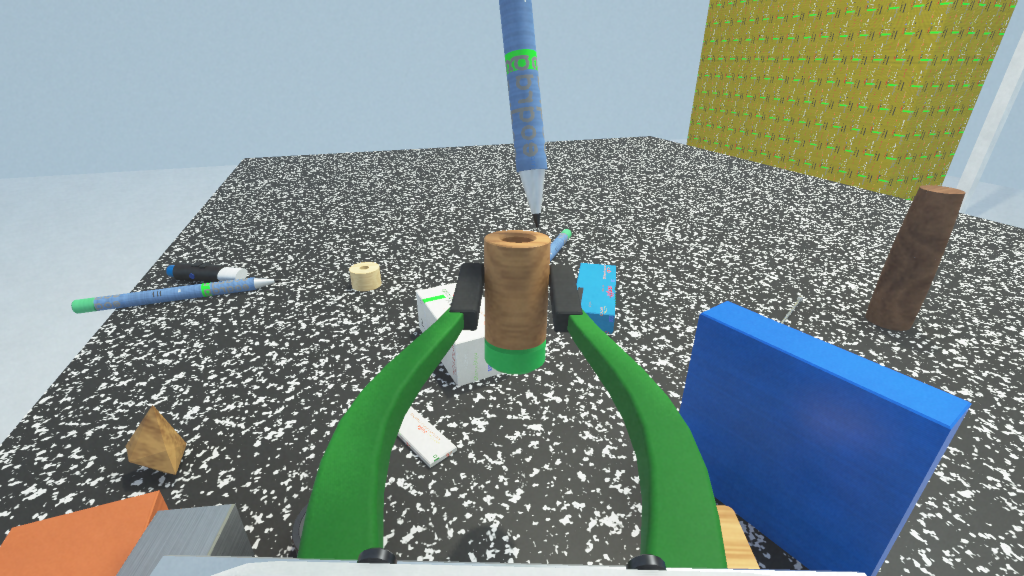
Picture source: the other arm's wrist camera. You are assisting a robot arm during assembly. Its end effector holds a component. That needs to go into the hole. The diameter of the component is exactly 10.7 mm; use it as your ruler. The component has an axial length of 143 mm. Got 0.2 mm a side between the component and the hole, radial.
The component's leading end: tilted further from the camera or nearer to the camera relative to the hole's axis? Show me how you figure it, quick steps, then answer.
If it were straight, the component would be seen about 77° from end-on
It's seen about 88° from end-on
Its rear end leans 88 - 77 = 11° further from the camera, so its leading end points nearer to the camera
Answer: Nearer
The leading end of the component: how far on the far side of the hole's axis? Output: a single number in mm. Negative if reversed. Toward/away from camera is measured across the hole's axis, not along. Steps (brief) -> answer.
Leading end at (537, 227), hole at (517, 237)
Gap along the axis ≈ 2.4 mm
Pushed straight in, it lands at (537, 233)
Its miss has a component of 4.3 px further from the camera
Scale that way ≈ 0.71 px/mm
Offset = 4.3 / 0.71 = 6.1 mm
Answer: +6.1
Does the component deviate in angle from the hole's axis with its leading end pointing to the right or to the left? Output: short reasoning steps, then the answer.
Leading end at (537, 227)
50 mm back along its center line: (522, 79)
If it were straight, that would be at (543, 73)
The difference has a component of 20.2 px to the left
At about 3.05 px/mm, that's 20.2 / 3.05 = 6.6 mm
Its rear end leans asin(6.6 / 50) = 8° that way, so its leading end points to the right
Answer: Right
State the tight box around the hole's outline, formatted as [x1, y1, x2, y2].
[501, 233, 533, 241]
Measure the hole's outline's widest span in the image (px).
32 px
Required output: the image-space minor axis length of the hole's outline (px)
8 px
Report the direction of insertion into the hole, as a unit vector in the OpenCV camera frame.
[-0.02, 0.93, 0.35]
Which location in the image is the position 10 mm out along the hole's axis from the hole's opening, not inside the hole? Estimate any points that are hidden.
(518, 208)
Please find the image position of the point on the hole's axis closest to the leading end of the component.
(517, 231)
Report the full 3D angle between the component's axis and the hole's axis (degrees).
13 degrees
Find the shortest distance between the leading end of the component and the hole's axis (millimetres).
9.2 mm
